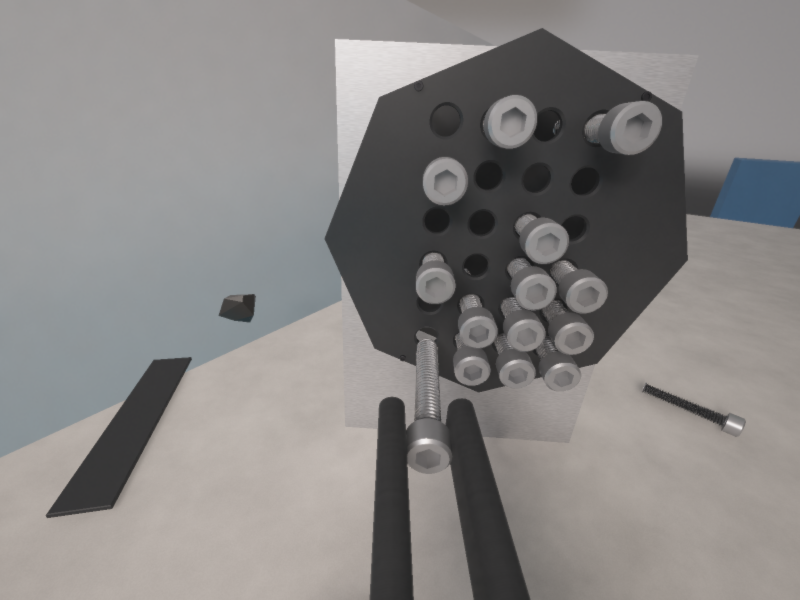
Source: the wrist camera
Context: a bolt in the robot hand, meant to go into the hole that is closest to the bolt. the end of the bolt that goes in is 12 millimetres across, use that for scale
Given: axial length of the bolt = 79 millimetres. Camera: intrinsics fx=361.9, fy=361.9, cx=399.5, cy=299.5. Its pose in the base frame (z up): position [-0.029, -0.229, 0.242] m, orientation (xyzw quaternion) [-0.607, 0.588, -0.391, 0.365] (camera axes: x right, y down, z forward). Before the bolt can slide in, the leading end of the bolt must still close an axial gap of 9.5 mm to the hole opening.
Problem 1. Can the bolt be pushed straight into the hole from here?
Yes. It's lined up and straight, so slide it straight in.

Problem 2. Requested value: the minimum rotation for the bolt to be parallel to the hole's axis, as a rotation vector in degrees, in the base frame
[0, 0, 1]

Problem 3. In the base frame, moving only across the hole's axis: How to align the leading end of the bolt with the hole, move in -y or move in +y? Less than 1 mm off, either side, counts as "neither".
neither

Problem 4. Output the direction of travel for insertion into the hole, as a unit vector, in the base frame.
[1.00, -0.05, 0.00]
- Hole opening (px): (426, 337)
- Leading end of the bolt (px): (427, 346)
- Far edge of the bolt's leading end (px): (427, 355)
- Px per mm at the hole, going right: 1.7
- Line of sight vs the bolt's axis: 33°
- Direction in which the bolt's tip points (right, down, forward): [0.06, -0.43, 0.90]
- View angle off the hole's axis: 31°
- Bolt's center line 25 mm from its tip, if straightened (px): (427, 373)
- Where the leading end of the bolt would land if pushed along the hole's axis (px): (426, 338)
